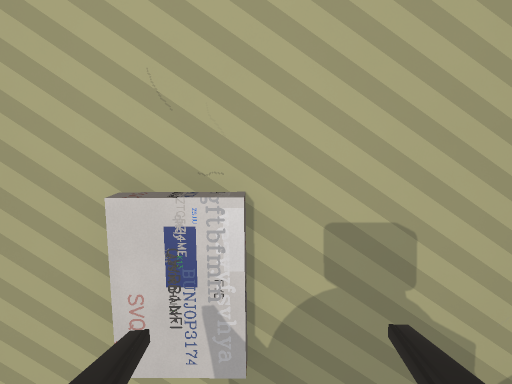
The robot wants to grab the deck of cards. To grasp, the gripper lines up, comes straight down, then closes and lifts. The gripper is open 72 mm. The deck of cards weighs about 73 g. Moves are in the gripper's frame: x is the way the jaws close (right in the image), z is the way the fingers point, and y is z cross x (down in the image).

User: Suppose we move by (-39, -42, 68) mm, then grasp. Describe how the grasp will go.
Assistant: The fingers miss it, and close on air.

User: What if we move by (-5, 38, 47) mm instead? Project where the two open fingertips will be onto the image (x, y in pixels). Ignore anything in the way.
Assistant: (176, 359) and (339, 356)
